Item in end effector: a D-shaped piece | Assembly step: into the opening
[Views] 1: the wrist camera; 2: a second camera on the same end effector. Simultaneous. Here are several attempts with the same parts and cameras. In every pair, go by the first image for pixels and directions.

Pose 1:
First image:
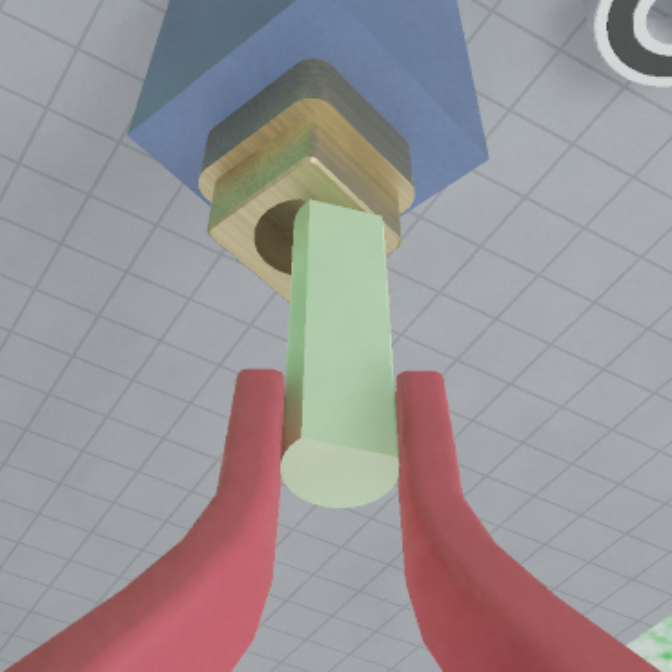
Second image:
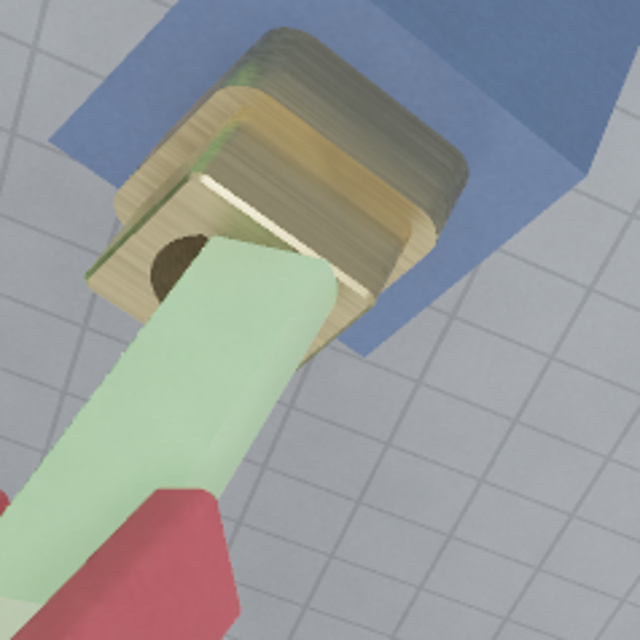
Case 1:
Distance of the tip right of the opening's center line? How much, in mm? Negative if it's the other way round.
3.9
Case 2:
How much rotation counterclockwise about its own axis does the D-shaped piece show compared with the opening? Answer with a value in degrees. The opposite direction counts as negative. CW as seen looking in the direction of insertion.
34
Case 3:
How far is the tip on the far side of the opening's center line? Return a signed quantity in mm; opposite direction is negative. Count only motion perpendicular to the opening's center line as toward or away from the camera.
-2.0

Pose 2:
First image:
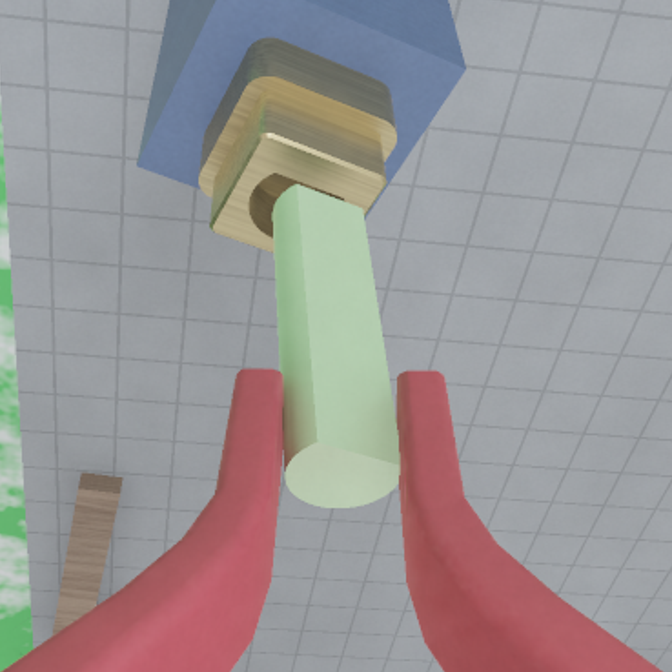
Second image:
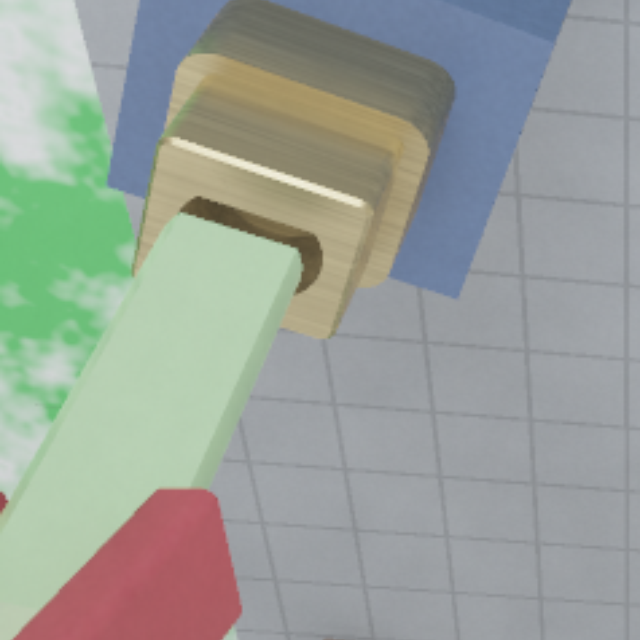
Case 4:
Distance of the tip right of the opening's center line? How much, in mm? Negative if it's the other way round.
2.4
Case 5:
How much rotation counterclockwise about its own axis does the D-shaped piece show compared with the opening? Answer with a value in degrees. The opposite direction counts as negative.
-2
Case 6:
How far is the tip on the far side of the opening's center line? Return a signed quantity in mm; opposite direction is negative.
-4.4

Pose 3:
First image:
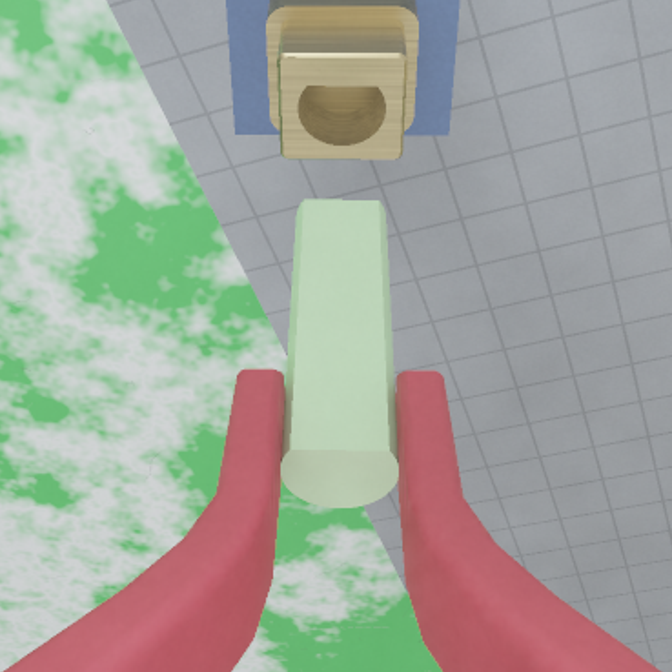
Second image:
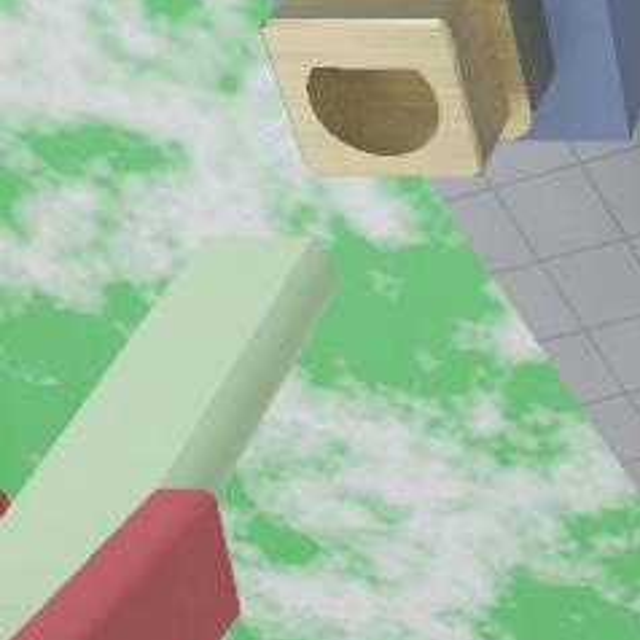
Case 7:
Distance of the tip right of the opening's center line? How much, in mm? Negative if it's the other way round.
0.0
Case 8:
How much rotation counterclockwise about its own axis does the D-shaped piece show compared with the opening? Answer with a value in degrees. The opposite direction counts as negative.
0
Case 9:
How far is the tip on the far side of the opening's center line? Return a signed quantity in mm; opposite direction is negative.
0.0

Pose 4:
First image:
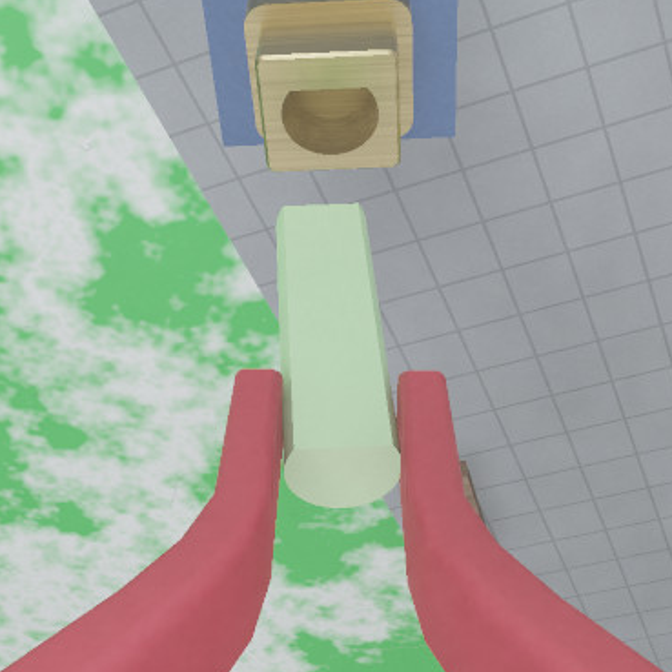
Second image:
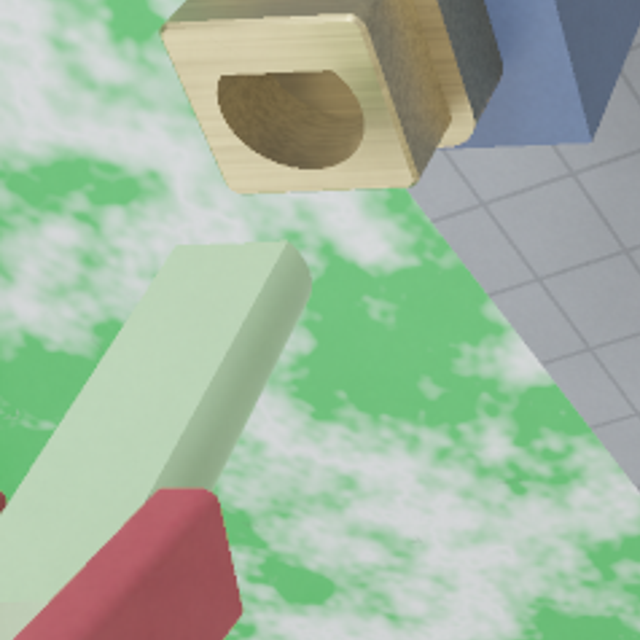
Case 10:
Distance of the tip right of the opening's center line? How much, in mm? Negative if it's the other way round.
-0.7
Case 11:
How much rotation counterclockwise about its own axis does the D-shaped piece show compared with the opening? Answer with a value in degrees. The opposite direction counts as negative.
-3
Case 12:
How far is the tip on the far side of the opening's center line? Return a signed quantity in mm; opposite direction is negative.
7.0
